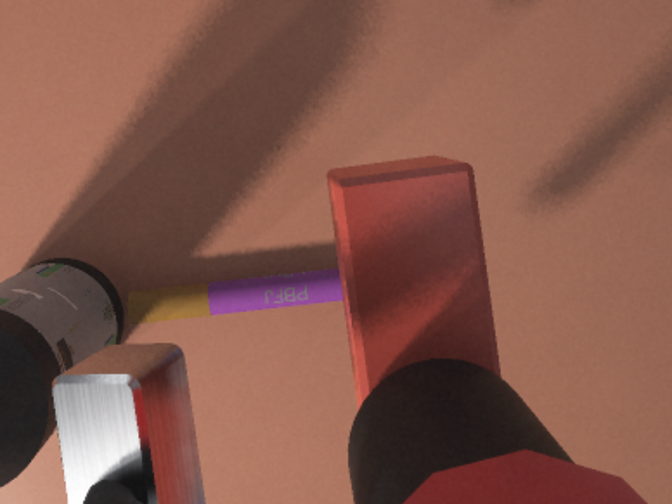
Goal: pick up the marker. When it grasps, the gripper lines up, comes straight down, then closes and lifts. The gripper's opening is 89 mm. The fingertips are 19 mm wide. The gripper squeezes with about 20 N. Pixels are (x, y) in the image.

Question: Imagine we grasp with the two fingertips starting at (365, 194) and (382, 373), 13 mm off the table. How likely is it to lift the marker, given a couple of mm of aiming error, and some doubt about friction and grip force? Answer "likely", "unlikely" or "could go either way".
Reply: could go either way
